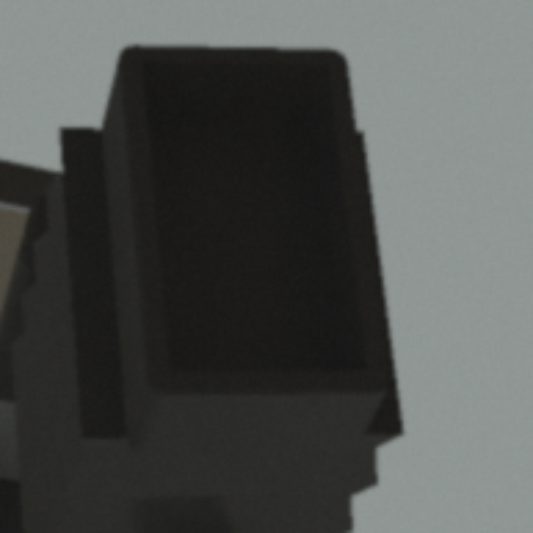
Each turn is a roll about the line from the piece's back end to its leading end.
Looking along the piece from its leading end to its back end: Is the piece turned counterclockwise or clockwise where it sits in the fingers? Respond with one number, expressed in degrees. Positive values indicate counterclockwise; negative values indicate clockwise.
13

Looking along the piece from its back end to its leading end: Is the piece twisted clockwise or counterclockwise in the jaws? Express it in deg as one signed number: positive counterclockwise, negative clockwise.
-13
